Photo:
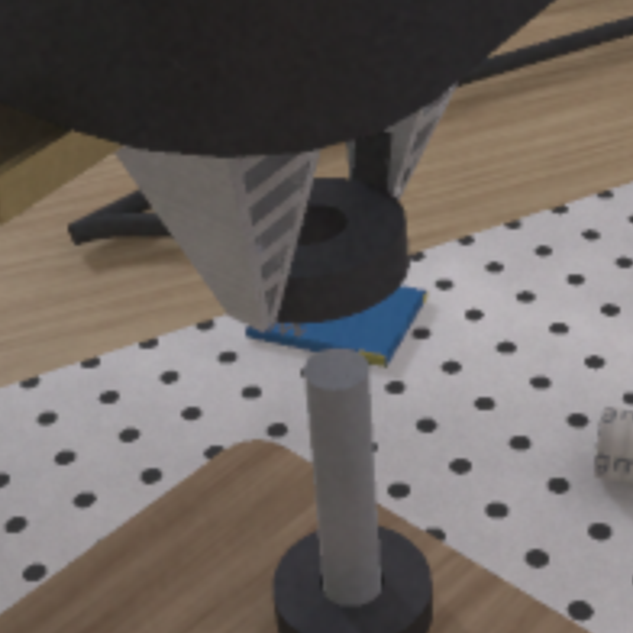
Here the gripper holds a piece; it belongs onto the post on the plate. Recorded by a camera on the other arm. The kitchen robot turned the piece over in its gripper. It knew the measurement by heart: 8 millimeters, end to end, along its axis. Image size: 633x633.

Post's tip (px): (336, 368)

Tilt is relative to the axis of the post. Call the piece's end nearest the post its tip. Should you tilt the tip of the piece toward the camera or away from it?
away

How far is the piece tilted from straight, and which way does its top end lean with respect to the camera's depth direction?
2 degrees, top end away from the camera
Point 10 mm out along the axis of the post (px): (332, 315)

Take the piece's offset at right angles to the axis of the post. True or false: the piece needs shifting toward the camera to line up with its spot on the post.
True
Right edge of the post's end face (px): (369, 366)
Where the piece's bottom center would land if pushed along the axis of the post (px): (323, 363)
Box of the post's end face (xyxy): [303, 348, 369, 389]
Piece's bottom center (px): (316, 270)
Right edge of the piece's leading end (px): (409, 259)
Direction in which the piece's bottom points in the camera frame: [0.10, 0.85, 0.52]

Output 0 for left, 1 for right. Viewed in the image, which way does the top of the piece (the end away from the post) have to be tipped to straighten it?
1

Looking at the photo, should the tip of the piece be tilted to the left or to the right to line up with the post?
To the left.
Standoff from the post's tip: 17.0 mm
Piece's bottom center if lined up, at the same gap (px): (329, 275)
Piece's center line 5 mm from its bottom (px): (312, 240)
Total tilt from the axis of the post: 3 degrees
